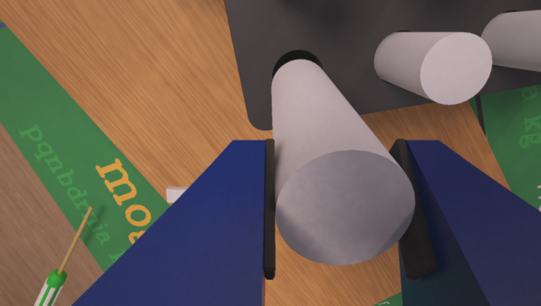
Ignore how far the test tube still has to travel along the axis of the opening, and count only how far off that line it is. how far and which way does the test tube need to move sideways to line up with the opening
1.3 mm right
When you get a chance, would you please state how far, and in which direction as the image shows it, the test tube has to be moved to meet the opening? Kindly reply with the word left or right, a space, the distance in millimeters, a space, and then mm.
right 1.3 mm
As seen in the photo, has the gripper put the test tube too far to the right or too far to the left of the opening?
It has put it too far to the left.
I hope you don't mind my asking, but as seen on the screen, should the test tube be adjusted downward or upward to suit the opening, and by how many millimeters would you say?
Upward, 1.6 mm
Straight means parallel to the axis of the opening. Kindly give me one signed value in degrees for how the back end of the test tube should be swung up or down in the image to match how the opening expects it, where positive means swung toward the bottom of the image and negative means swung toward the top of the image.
-4°
